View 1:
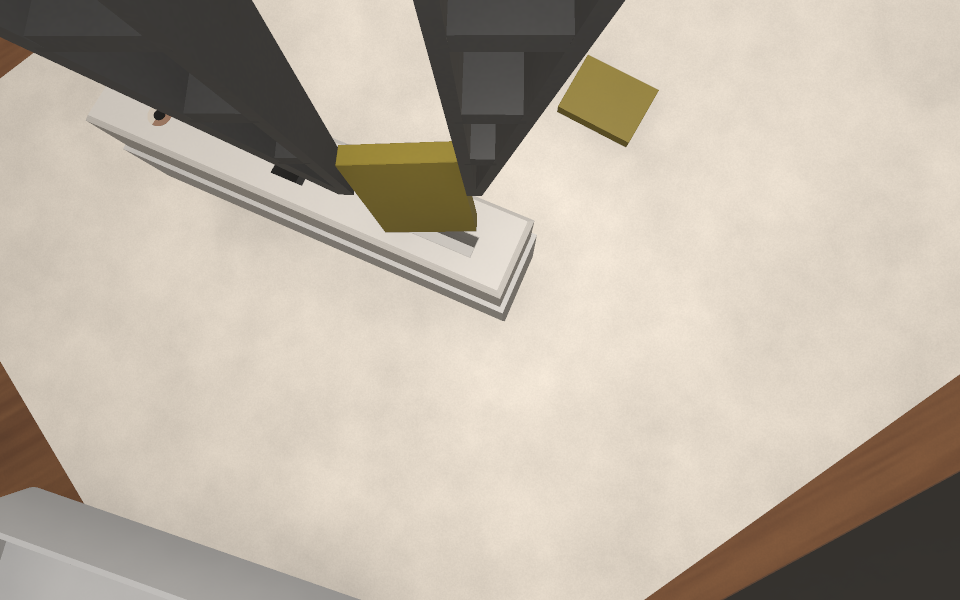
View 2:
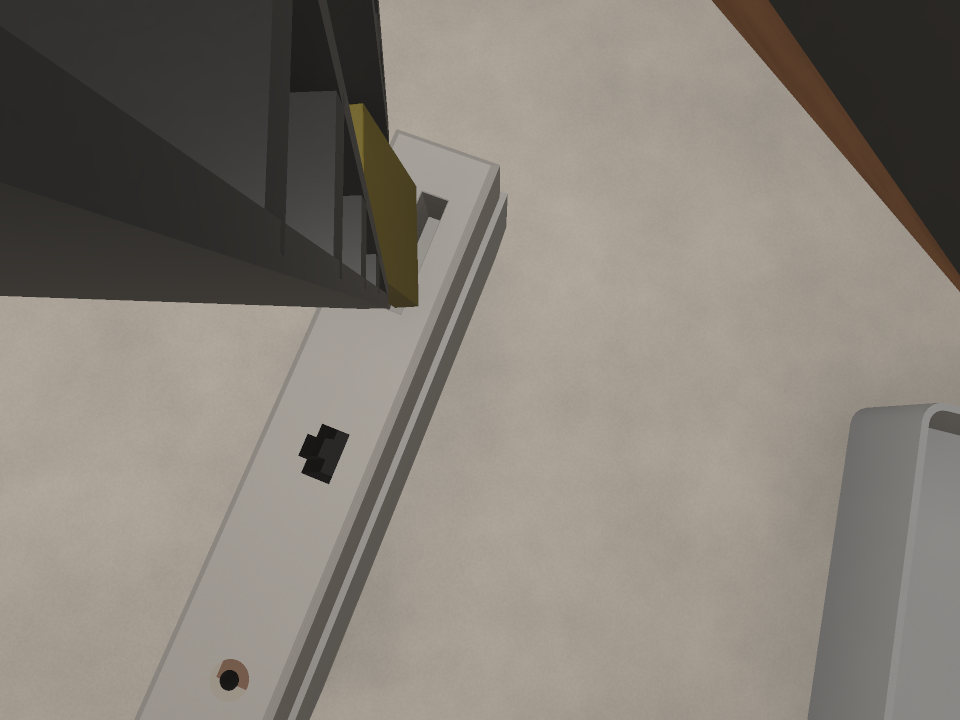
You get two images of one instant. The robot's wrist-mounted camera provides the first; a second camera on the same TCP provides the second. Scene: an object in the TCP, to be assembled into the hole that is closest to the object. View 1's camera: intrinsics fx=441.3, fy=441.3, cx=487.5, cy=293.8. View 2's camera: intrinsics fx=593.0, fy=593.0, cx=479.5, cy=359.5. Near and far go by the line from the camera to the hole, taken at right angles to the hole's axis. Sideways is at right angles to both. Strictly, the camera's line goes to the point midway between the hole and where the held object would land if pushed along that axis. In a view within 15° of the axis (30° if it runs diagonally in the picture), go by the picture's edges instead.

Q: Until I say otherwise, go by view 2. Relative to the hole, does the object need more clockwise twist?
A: Yes.

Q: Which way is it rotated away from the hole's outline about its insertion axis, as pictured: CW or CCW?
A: CCW

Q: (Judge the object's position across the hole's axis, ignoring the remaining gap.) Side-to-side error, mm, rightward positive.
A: -0.8 mm

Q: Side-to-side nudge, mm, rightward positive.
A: 0.8 mm

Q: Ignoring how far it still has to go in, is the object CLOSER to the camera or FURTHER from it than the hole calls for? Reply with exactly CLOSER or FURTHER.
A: FURTHER

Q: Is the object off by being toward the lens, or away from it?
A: Away from the lens, 0.7 mm.

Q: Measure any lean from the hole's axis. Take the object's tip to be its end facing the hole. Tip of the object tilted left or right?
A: Right

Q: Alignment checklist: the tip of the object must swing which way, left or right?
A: left
